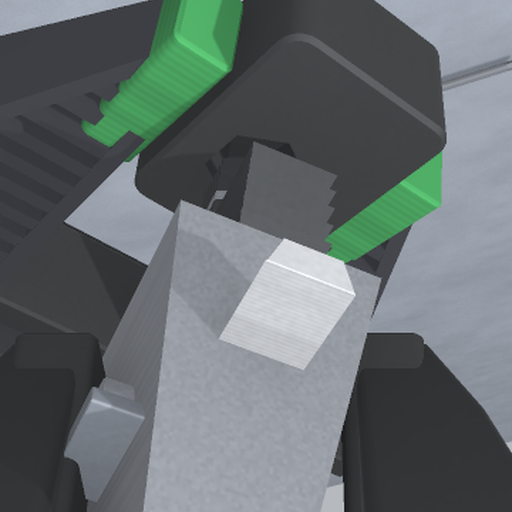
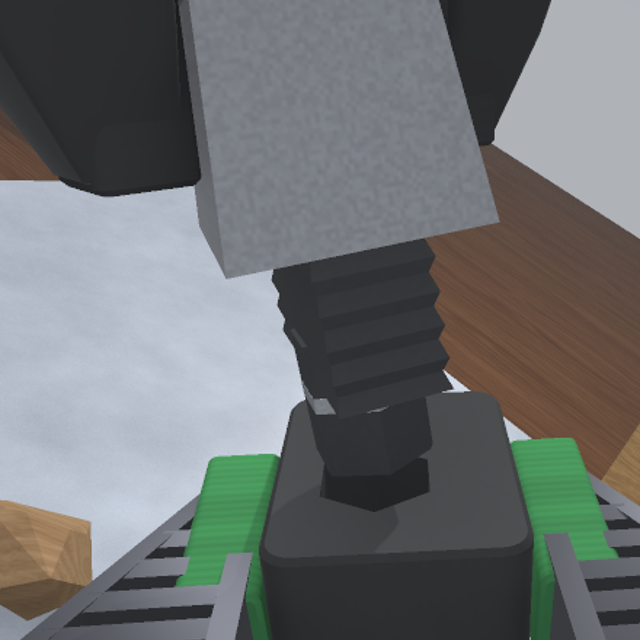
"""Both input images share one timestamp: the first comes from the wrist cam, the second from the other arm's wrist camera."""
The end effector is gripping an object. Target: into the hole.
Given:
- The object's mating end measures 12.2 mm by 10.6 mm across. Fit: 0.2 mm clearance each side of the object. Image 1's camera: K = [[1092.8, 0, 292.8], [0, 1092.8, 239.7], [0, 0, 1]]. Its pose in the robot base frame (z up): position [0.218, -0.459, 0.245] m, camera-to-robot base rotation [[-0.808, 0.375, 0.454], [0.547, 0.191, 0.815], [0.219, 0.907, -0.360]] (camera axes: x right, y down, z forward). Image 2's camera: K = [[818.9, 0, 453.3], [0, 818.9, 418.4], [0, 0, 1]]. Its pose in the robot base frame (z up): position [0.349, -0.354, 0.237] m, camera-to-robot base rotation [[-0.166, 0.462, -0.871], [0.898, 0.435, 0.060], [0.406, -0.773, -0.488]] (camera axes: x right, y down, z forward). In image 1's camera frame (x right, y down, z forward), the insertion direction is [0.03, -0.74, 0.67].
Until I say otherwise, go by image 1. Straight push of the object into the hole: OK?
Not yet. Swing the object's back end 3° right and 7° to the far side, pivoting on its tip. Roll it 17° clockwise, as seen from its back end. Then push it straight in.
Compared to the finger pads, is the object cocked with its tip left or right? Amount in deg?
right, 4°
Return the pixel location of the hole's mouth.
(256, 171)
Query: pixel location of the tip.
(254, 190)
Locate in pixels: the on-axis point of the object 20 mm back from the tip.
(235, 305)
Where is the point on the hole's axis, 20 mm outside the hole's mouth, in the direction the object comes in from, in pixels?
(246, 298)
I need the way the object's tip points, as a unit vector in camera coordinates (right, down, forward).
[0.08, -0.65, 0.76]
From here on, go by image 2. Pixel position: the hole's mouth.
(375, 477)
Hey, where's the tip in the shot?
(374, 451)
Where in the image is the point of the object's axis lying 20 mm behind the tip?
(337, 255)
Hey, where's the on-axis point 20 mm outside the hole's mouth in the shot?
(363, 290)
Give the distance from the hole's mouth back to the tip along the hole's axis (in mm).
3 mm
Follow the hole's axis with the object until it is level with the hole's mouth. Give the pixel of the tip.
(376, 477)
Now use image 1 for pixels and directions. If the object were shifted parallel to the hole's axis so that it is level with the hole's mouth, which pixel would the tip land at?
(256, 172)
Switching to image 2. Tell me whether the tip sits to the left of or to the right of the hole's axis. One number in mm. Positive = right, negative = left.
0
